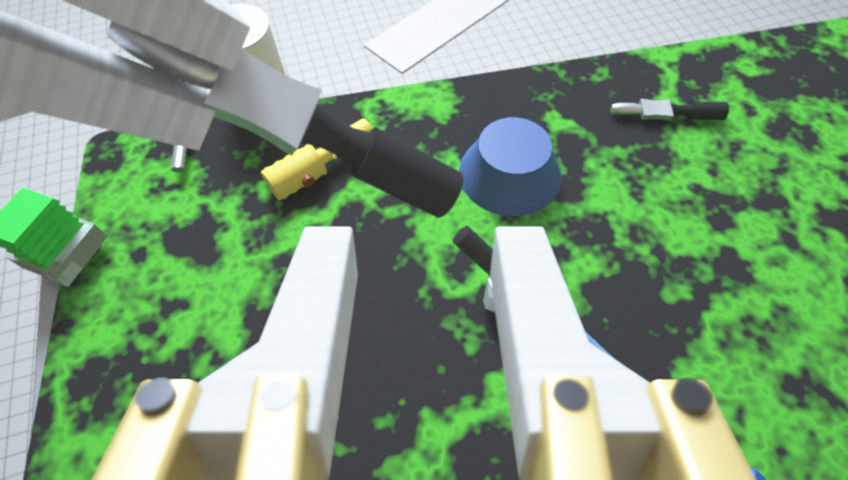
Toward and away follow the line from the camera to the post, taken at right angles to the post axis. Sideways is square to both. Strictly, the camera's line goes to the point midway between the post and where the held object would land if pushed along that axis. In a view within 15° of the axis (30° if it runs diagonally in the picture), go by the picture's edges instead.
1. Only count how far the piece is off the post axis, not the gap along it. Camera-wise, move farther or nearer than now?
Farther
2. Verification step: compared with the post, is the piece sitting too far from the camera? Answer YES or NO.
NO
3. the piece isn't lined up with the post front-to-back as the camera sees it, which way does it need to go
back, away from the camera
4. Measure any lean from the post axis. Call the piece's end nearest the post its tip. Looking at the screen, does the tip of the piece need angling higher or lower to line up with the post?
Lower
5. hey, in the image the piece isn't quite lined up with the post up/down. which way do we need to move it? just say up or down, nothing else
down
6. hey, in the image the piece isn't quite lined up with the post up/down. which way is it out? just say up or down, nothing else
up
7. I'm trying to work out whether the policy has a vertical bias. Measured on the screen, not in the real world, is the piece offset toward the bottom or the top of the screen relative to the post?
Top
